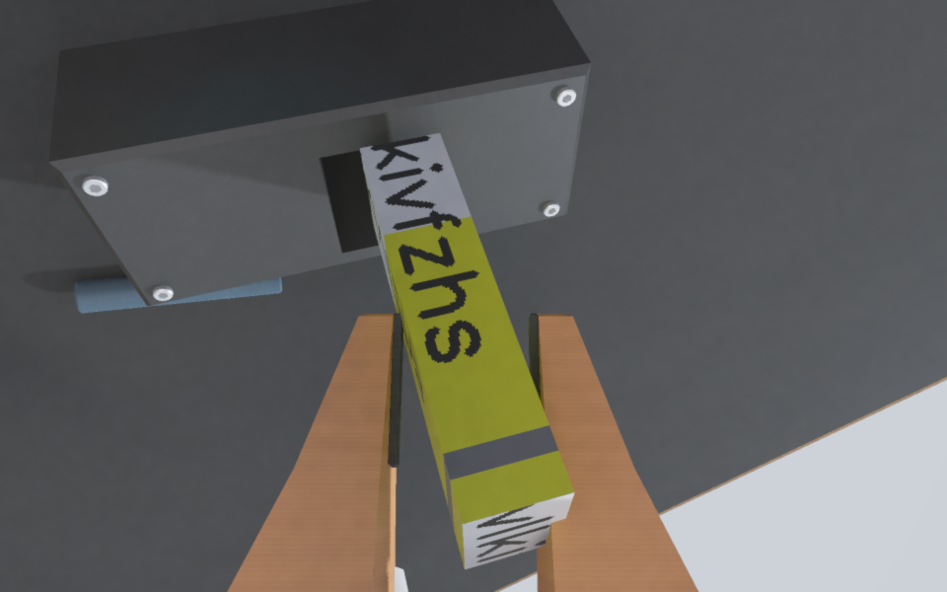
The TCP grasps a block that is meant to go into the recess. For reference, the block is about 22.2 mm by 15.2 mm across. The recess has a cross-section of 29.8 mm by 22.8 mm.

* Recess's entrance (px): [383, 198]
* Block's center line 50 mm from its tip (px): [473, 400]
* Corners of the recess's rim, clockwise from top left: [318, 158], [431, 136], [437, 232], [342, 253]
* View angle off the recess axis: 46 degrees
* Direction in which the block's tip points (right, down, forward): [-0.27, -0.78, 0.56]
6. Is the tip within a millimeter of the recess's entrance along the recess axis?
No
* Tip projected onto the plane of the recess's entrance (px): [397, 159]
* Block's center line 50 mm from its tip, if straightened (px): [473, 400]
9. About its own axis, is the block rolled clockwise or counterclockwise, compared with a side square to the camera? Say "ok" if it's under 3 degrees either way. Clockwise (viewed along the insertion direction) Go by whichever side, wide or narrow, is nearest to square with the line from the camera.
Clockwise
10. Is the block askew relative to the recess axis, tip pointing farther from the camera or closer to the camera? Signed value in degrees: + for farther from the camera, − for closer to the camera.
0
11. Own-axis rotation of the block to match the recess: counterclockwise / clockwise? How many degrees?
0 degrees
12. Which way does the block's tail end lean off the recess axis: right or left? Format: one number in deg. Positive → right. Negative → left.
0
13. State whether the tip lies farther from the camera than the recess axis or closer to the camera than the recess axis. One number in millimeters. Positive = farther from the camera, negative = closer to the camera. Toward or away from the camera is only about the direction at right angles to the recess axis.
-9.8
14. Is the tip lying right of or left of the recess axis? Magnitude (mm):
Right, 5.3 mm
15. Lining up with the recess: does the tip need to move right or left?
Left
